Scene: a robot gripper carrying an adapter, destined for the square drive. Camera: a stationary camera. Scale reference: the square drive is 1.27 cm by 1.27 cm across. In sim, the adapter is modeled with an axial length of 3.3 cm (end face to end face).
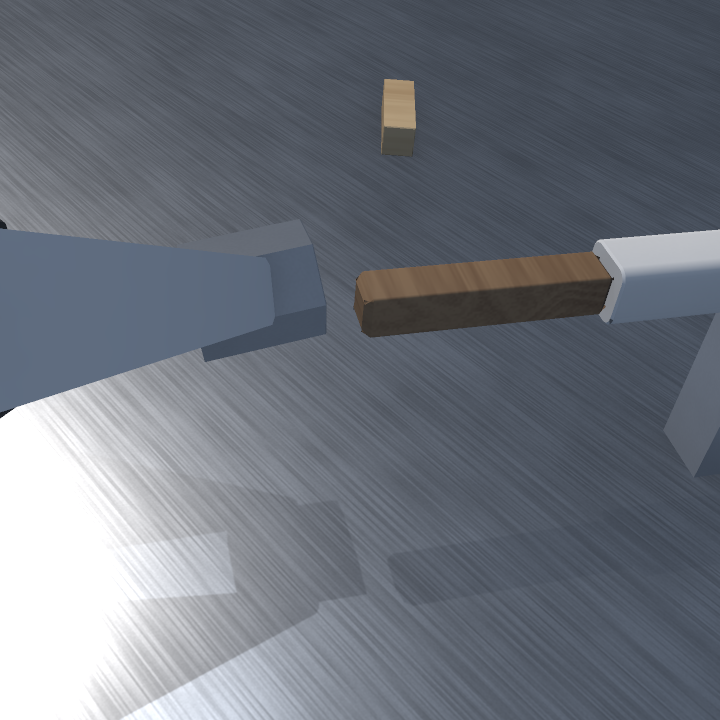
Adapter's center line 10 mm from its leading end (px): x=276, y=284
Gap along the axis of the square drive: 9.1 mm
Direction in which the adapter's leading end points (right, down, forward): [0.96, -0.23, 0.15]
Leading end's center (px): x=313, y=276
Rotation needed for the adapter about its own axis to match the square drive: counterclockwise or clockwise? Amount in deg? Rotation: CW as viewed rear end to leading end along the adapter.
10° clockwise
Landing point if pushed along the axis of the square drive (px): x=347, y=273
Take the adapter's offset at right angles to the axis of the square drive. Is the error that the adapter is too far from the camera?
Yes
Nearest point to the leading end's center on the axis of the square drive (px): x=324, y=308
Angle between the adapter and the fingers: 7°
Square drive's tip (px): x=358, y=305
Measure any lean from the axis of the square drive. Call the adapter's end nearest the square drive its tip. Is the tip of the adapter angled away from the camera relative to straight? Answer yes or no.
no
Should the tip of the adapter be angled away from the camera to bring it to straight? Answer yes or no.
yes
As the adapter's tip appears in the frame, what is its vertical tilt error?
Tip tilted up
